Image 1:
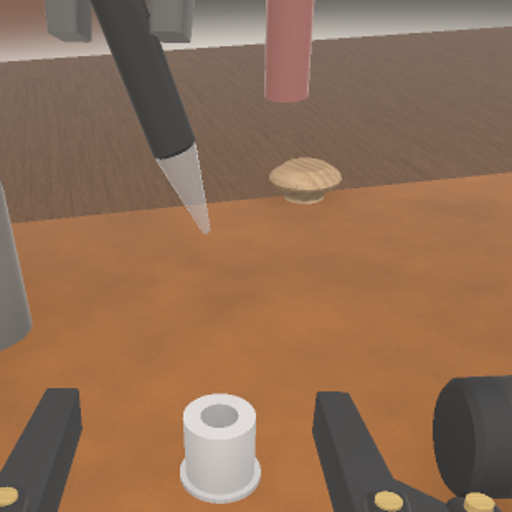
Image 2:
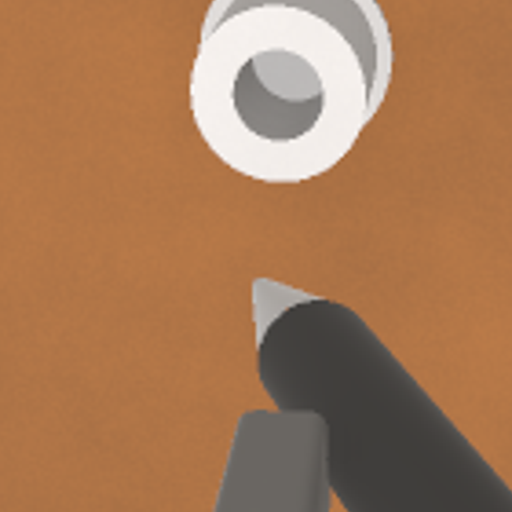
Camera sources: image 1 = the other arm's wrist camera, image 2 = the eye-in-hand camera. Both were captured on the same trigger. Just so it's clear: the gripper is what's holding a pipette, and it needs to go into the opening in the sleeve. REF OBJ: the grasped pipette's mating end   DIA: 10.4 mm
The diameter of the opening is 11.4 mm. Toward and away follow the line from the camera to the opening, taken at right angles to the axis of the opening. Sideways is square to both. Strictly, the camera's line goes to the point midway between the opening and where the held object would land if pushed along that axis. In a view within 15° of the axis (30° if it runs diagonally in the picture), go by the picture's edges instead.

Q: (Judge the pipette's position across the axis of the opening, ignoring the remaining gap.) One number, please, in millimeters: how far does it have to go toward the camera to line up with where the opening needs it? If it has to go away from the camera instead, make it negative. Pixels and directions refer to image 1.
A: +7.2 mm
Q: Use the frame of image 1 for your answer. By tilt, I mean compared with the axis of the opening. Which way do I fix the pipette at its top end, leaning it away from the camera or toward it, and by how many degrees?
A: Toward the camera, 3°
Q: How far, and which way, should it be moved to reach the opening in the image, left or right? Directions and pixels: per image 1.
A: 2.5 mm right
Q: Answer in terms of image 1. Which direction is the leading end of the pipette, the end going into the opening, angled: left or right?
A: right
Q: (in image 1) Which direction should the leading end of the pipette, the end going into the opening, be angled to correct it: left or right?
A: left
